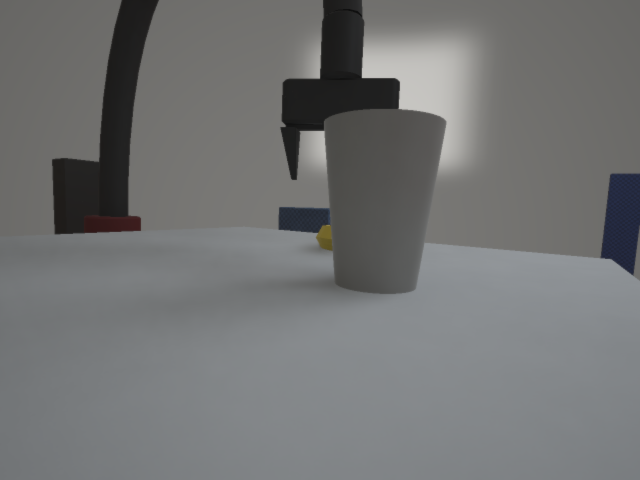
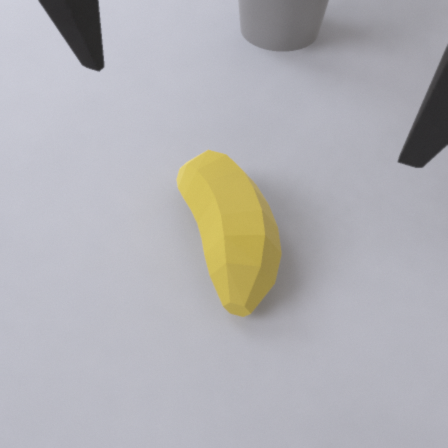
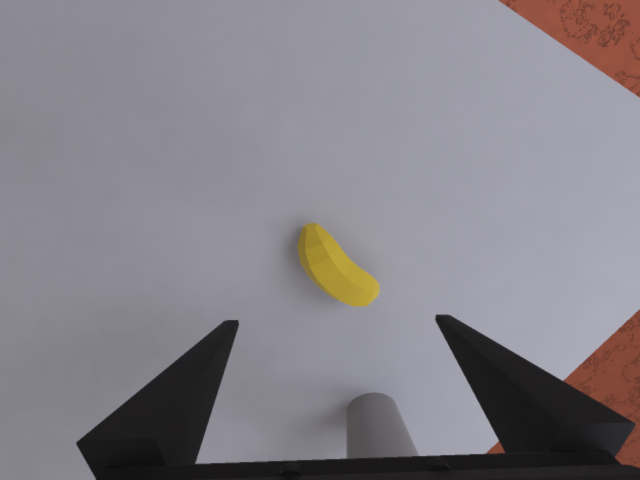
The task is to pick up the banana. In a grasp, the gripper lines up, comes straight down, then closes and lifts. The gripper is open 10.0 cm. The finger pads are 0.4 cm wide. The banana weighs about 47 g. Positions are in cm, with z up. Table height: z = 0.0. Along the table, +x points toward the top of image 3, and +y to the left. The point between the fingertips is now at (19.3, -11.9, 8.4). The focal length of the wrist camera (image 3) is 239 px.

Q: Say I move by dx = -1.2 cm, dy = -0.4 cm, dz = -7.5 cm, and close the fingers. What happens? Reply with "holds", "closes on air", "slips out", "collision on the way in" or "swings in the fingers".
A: holds
